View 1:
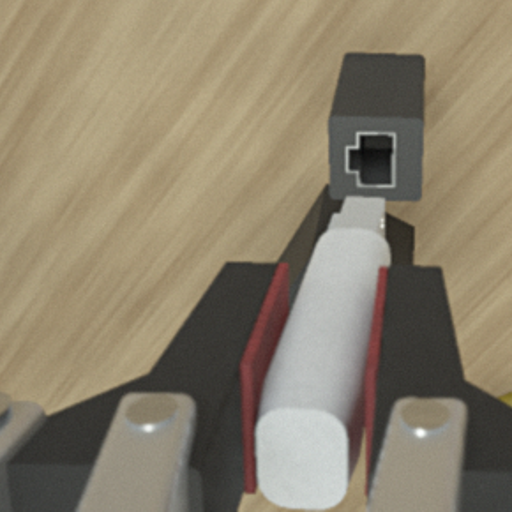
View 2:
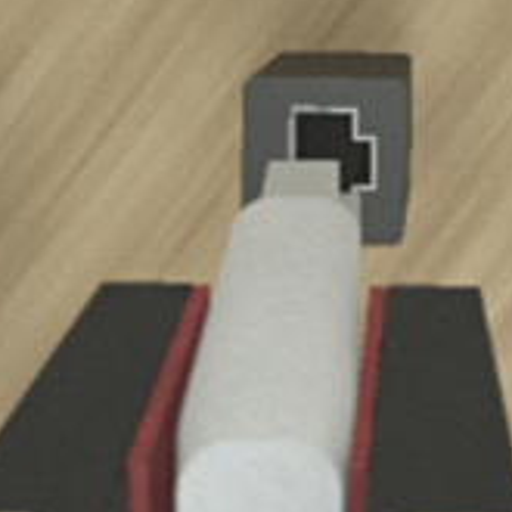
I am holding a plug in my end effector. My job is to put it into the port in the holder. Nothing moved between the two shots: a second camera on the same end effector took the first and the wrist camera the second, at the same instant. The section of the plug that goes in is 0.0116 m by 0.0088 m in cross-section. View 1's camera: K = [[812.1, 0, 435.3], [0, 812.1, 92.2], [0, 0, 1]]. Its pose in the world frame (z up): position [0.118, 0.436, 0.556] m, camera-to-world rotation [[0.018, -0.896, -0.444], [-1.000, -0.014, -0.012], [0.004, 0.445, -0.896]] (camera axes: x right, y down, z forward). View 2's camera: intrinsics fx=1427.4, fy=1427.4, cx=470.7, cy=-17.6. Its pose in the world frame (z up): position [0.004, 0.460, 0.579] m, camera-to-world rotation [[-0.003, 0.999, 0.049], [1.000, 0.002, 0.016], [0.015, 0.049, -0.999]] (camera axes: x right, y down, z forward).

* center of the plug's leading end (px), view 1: [365, 227]
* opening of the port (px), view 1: [375, 160]
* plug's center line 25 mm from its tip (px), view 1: [343, 307]
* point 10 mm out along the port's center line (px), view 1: [372, 187]
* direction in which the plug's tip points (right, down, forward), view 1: [0.04, -0.30, 0.95]
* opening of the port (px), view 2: [323, 162]
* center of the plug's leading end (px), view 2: [304, 216]
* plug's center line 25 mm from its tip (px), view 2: [289, 326]
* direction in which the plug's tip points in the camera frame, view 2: [-0.07, -0.20, 0.98]
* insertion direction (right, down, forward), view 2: [-0.02, -0.05, 1.00]
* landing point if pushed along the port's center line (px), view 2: [325, 171]
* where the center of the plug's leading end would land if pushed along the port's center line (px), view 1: [374, 155]

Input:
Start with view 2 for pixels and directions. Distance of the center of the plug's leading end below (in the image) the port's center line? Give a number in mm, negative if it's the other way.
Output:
1.1

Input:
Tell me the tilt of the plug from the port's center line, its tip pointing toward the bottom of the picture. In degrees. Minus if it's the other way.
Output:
-9

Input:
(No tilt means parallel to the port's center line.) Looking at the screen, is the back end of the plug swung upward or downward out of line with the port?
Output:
downward
